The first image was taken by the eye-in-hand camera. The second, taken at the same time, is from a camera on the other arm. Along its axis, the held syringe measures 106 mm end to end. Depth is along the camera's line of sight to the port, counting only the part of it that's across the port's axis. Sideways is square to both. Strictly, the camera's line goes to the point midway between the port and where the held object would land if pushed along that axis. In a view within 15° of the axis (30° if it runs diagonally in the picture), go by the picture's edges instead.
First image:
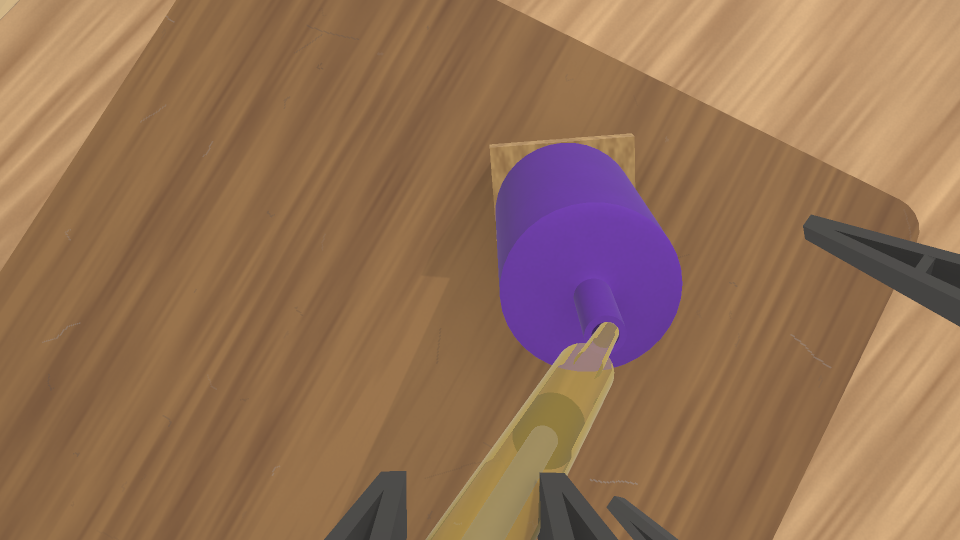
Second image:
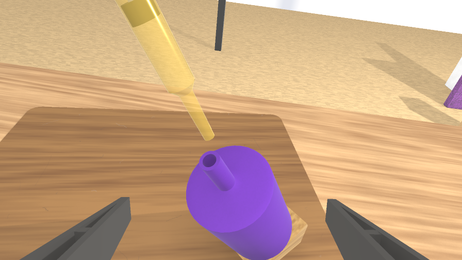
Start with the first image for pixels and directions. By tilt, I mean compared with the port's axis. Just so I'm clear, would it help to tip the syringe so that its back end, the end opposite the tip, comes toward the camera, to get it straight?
No
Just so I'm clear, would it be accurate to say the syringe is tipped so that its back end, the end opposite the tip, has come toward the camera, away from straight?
Yes
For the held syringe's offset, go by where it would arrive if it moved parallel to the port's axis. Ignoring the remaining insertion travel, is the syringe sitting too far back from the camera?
No.
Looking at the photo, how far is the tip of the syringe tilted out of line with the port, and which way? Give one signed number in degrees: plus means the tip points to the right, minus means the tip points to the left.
15°
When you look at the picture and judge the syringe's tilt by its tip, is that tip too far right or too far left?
The tip is too far right.
